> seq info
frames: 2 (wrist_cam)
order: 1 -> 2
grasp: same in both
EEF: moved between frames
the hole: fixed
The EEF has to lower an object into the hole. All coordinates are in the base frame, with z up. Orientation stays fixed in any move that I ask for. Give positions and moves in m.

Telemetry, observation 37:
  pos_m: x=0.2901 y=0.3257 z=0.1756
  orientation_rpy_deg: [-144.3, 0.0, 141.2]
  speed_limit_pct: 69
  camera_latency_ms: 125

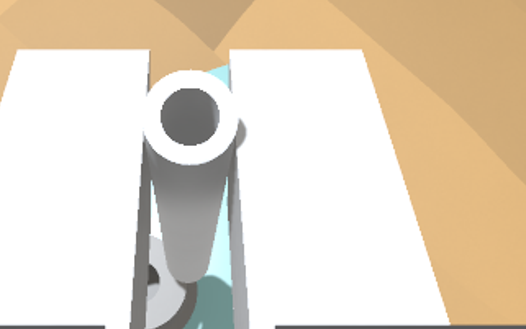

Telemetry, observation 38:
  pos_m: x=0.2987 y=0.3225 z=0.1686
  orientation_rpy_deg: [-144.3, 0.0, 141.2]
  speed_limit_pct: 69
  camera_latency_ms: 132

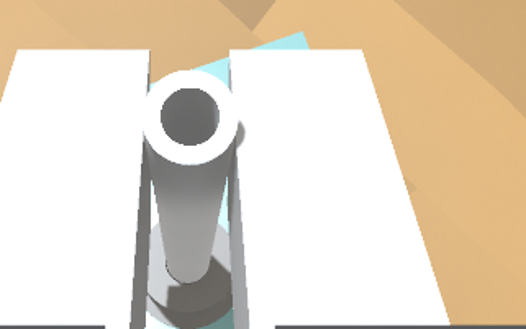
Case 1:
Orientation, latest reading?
[-144.3, 0.0, 141.2]
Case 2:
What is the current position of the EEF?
x=0.2987 y=0.3225 z=0.1686
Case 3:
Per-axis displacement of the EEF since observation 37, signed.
x=0.0086 y=-0.0032 z=-0.0070
